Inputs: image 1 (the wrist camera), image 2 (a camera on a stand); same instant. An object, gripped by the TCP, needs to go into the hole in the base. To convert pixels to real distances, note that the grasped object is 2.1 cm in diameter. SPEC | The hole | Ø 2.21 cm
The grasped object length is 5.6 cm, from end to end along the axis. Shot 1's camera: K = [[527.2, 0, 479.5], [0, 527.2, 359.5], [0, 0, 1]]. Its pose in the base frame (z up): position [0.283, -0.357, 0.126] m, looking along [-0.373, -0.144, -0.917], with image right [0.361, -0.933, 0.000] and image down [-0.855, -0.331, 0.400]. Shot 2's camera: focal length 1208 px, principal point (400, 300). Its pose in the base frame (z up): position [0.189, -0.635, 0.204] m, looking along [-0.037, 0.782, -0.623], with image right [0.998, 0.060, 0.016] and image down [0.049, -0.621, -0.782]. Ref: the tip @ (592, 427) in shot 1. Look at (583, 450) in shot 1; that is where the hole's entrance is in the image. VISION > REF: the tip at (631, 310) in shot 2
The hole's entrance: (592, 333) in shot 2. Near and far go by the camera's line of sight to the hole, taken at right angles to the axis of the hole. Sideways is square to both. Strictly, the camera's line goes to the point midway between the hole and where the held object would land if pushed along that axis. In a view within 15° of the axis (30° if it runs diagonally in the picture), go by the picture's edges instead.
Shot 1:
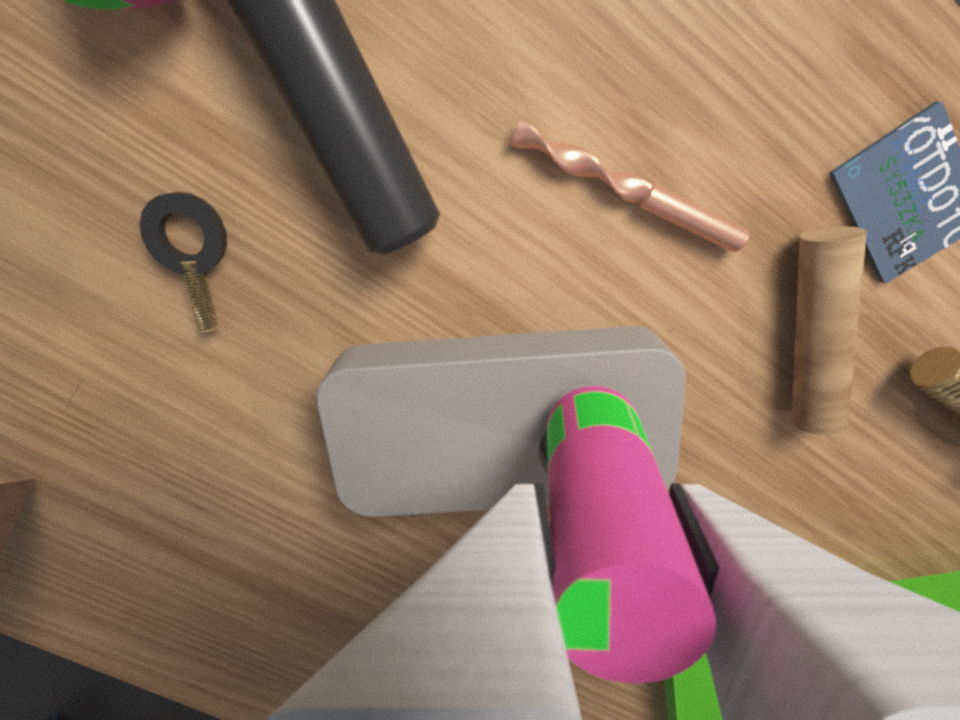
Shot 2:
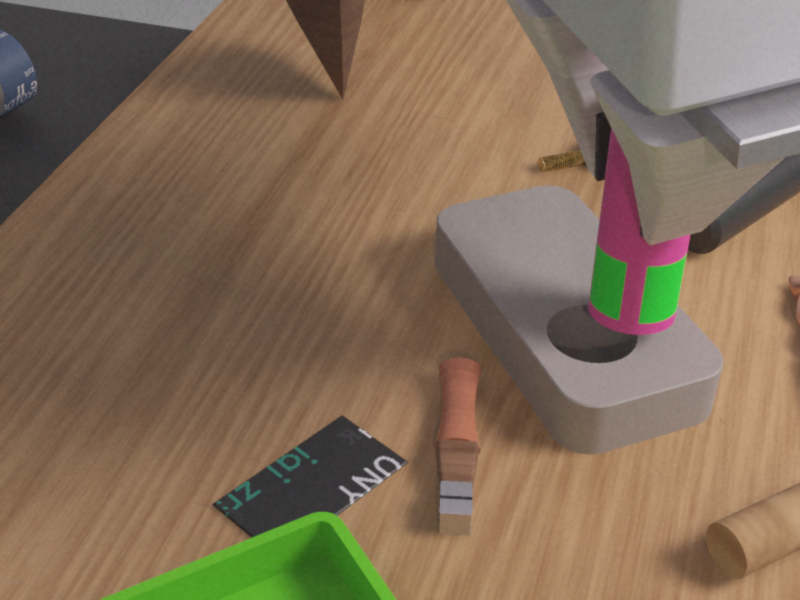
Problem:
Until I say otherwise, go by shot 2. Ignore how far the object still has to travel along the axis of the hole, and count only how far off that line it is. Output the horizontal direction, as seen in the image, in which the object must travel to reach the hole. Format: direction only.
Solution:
left
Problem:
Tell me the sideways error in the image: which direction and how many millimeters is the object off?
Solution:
Right, 8.5 mm
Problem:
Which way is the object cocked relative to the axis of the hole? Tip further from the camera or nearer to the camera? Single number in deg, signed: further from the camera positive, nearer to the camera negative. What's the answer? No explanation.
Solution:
-6.4
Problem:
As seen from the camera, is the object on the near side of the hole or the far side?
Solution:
far
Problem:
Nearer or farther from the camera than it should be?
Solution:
farther
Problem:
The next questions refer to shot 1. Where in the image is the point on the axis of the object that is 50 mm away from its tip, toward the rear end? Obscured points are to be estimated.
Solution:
(626, 592)
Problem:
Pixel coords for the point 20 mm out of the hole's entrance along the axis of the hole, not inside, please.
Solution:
(600, 502)
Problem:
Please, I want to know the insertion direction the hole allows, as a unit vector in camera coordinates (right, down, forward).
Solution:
[0.00, -0.40, 0.92]
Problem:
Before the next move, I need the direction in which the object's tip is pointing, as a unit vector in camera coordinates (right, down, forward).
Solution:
[0.10, -0.36, 0.93]
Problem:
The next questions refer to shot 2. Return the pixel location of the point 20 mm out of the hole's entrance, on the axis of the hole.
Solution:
(601, 267)
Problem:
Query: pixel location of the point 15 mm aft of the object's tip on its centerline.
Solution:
(639, 257)
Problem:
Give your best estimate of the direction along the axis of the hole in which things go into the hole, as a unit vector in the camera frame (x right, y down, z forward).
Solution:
[-0.02, 0.78, 0.62]
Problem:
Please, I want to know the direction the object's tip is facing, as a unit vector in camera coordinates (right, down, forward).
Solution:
[-0.03, 0.85, 0.53]
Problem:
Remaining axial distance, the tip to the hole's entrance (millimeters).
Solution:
5.2 mm
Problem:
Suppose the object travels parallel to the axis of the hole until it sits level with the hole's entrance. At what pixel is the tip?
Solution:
(628, 327)
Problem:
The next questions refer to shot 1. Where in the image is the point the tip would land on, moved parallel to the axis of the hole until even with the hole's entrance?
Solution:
(588, 416)
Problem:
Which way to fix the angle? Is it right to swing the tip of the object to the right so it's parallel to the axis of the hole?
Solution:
No
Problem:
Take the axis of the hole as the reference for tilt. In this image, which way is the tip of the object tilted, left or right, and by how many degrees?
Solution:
Right, 4.6 degrees
